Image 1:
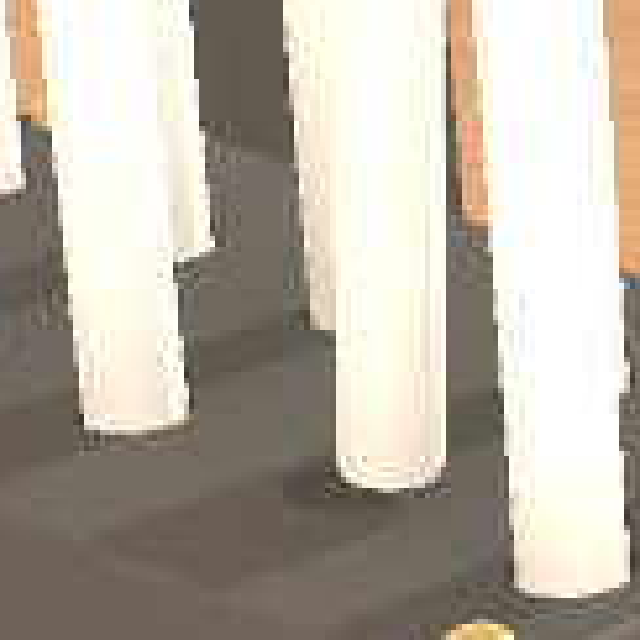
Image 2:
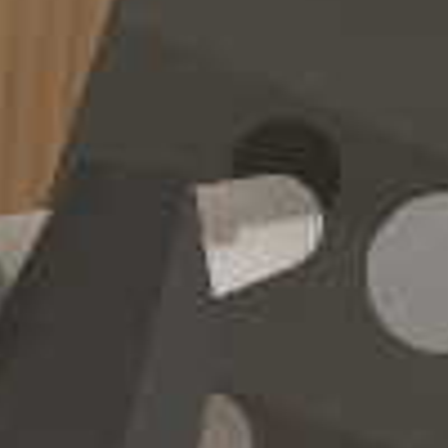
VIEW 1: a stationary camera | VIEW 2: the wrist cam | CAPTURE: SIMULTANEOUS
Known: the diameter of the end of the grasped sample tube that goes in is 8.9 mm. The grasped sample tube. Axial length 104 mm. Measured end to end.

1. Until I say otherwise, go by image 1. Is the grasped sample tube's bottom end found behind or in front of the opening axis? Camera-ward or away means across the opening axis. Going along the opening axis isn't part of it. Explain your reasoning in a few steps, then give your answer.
Image 1: tip at (390,471), opening at (345,485)
Image 2: tip at (275,221), opening at (285,172)
Let g be the gap along the axis, d the offset away from image 1's camera, and s the offset to the right in image 1
s ≈ 3.8 mm
In image 1 it looks 0.8 mm out along the axis: 0.91 g + 0.41 d = 0.8
In image 2 it looks 0.4 mm out along the axis: 0.24 g - 0.78 d - 0.57 s = 0.4
Solving: g = 2.1 mm, d = -2.7 mm
So: In front
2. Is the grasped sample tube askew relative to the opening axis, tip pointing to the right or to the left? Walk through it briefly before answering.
Tip at (390,471)
30 mm back along its center line: (388,120)
If it were straight, that would be at (361,126)
The difference has a component of 28.4 px to the right
At about 12.59 px/mm, that's 28.4 / 12.59 = 2.3 mm
Its tail end leans asin(2.3 / 30) = 4° that way, so its tip points to the left
So: Left
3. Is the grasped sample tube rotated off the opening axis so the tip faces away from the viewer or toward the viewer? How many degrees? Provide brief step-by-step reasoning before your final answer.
If it were straight, the grasped sample tube would be seen about 66° from end-on
It's seen about 68° from end-on
Its tail end leans 68 - 66 = 2° away from the viewer, so its tip points toward the viewer
So: Toward, 2°
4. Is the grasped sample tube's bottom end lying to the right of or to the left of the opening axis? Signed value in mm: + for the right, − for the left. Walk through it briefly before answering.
Tip at (390,471), opening at (345,485)
Gap along the axis ≈ 2.1 mm
Pushed straight in, it lands at (392,494)
Its miss has a component of 46.0 px to the right
Scale that way ≈ 12.2 px/mm
Offset = 46.0 / 12.2 = 3.8 mm
So: 3.8
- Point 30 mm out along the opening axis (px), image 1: (315,143)
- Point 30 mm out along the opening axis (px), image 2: (191,166)
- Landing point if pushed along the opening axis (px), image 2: (281,221)
